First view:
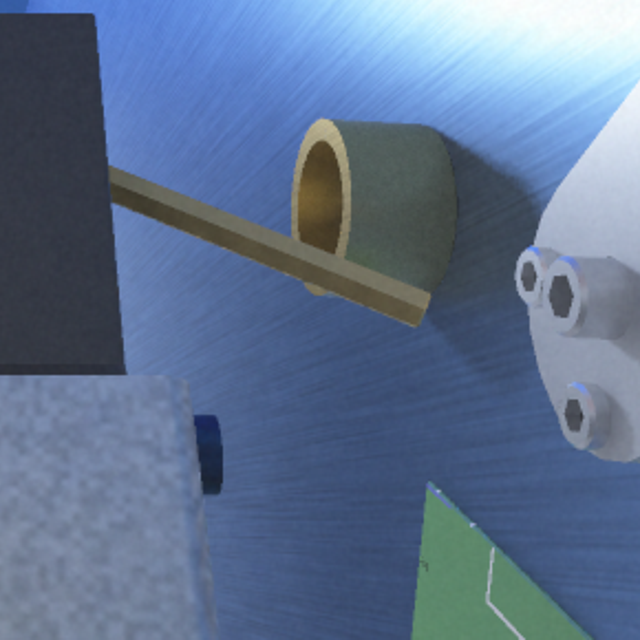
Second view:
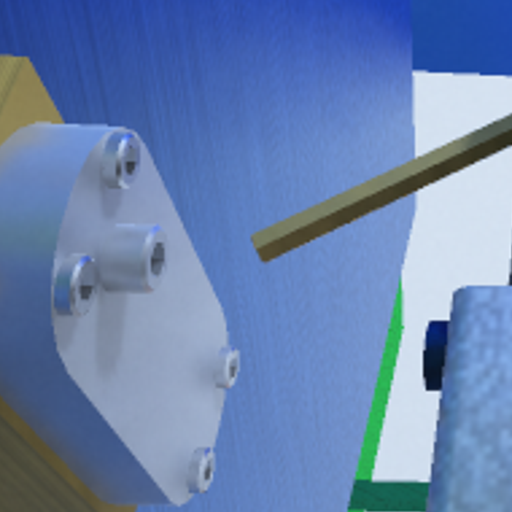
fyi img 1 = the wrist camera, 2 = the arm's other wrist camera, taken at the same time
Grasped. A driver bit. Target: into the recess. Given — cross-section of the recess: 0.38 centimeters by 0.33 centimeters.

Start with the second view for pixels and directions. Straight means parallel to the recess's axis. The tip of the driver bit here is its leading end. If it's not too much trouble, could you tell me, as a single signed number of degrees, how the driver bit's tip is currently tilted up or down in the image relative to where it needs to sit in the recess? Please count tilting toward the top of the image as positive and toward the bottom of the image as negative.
-29°
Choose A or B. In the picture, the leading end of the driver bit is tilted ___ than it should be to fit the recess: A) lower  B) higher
A
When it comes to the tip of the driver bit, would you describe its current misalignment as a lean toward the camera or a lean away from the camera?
Toward
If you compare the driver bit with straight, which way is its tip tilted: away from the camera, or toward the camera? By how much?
Toward the camera, 8 degrees
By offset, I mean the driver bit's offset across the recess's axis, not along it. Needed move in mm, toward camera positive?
-2.8 mm
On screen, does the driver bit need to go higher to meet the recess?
No
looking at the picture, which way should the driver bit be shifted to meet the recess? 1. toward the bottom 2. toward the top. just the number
1
